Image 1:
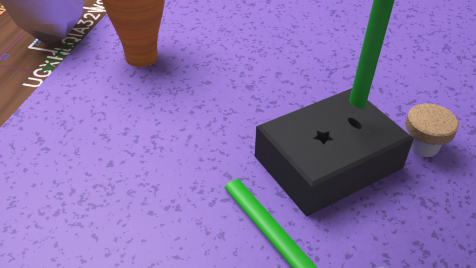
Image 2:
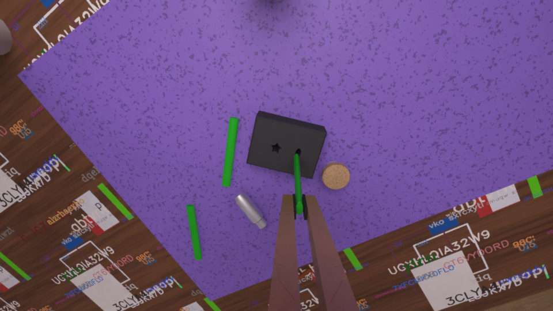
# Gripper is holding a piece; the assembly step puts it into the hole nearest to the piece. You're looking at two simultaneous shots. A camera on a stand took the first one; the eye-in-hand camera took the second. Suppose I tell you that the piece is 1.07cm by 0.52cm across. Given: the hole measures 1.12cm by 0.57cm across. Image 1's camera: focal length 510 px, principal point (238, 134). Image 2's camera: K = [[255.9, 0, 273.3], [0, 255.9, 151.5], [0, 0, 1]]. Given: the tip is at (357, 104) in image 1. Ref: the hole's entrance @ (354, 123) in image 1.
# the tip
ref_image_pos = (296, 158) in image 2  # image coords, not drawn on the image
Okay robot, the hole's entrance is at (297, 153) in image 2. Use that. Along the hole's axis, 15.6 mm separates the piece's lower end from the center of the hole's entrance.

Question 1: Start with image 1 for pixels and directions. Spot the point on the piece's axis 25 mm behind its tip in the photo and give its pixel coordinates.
(366, 69)
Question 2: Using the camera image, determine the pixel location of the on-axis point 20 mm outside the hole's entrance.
(360, 97)
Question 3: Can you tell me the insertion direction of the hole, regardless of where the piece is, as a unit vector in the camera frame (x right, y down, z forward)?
[-0.02, 0.73, 0.69]
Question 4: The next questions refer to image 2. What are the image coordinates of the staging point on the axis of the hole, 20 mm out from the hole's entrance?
(298, 160)
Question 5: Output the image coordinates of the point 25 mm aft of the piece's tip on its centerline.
(297, 169)
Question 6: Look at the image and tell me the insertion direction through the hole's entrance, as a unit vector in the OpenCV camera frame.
[0.06, -0.35, 0.93]
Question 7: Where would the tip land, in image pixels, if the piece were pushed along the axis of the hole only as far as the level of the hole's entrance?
(296, 153)
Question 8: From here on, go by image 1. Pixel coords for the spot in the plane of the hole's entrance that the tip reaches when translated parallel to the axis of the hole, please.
(352, 124)
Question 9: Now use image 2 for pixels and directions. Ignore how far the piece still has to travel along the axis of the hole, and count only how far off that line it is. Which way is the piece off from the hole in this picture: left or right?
left
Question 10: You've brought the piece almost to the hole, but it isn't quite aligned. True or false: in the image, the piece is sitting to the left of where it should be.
True
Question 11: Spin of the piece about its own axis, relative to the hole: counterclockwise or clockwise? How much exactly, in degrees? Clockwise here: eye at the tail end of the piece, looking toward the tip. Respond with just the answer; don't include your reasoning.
12.8° counterclockwise
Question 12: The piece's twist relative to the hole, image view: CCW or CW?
CCW
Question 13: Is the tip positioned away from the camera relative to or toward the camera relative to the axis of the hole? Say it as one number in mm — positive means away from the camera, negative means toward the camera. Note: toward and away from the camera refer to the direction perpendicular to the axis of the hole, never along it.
-1
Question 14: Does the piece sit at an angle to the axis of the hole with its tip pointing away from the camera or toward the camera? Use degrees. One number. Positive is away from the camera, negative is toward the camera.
-1.0
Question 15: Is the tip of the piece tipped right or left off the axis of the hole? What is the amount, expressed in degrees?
0.2° left
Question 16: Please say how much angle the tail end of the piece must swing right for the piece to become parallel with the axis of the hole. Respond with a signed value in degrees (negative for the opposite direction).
-0.2
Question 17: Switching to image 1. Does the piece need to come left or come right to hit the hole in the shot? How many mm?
Right, 1 mm
